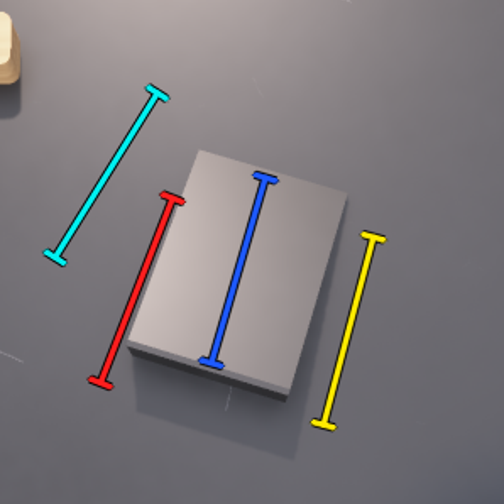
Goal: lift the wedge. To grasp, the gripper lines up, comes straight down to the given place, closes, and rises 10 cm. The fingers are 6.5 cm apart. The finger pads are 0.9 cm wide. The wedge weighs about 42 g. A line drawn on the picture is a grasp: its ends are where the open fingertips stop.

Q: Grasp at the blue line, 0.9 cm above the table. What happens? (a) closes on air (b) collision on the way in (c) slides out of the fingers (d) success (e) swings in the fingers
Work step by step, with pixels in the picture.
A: Open fingertips: [211, 363] and [265, 177]
Way in: a finger hits the wedge at [221, 368].
Answer: b
